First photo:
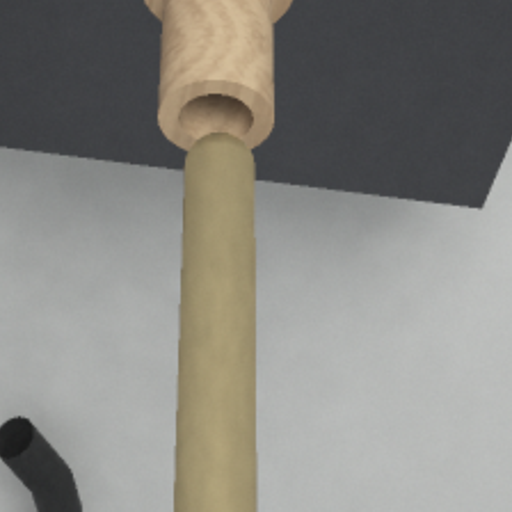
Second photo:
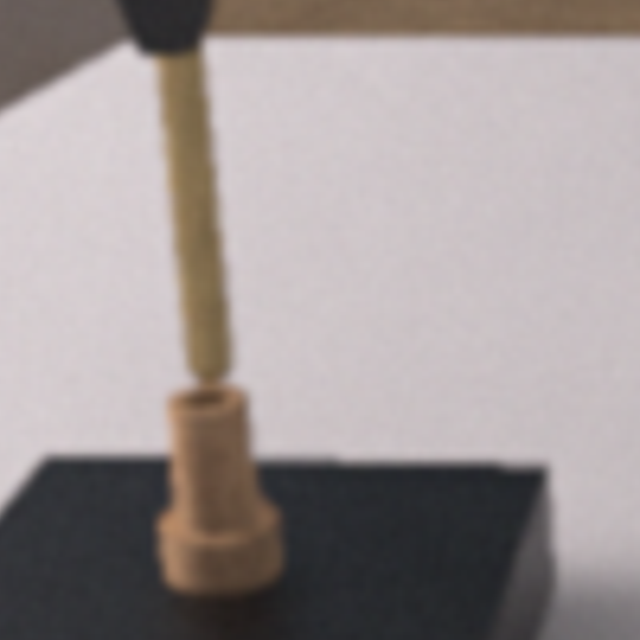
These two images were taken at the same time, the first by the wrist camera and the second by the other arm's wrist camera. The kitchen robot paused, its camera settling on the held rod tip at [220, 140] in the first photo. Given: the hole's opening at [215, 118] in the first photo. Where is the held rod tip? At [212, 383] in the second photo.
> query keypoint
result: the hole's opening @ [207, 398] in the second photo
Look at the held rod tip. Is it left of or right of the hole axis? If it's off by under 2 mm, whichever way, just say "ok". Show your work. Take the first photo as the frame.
Tip at [220, 140], hole at [215, 118]
Gap along the axis ≈ 1.7 mm
Pushed straight in, it lands at [220, 124]
Its miss has a component of 4.3 px right
Scale that way ≈ 12.52 px/mm
Offset = 4.3 / 12.52 = 0.3 mm
So: ok
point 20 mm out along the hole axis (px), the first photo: [212, 334]
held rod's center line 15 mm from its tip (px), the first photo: [217, 300]
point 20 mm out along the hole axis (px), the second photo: [190, 228]
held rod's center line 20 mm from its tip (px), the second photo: [195, 212]
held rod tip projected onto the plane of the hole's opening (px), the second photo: [213, 397]
